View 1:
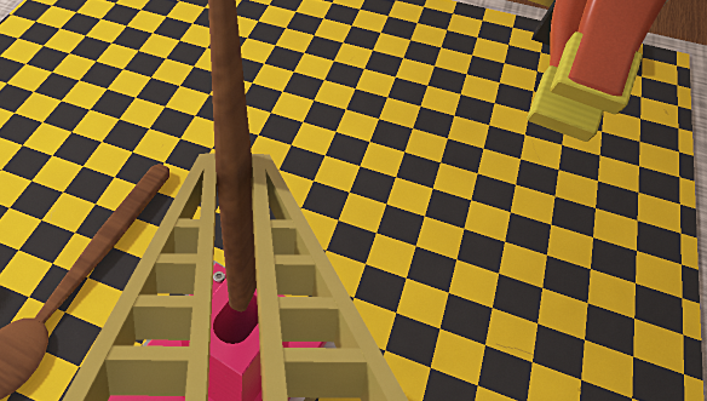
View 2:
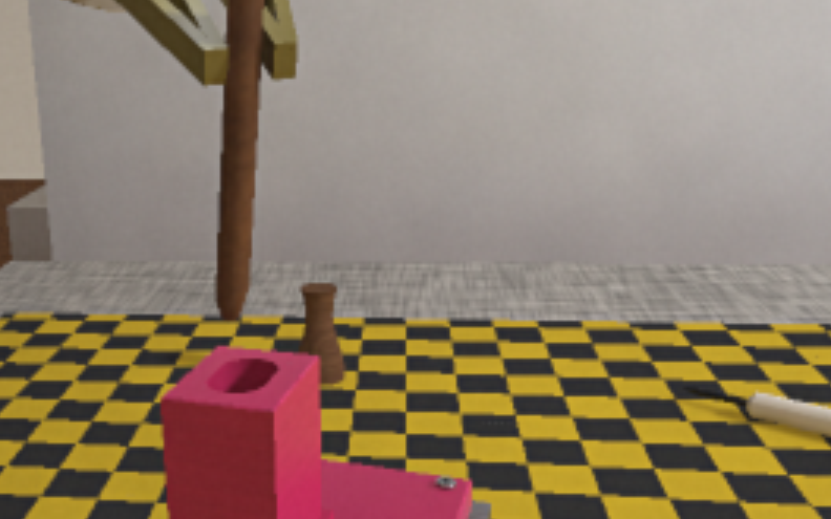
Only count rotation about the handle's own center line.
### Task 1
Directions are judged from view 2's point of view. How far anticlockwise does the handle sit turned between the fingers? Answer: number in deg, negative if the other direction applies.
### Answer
-24
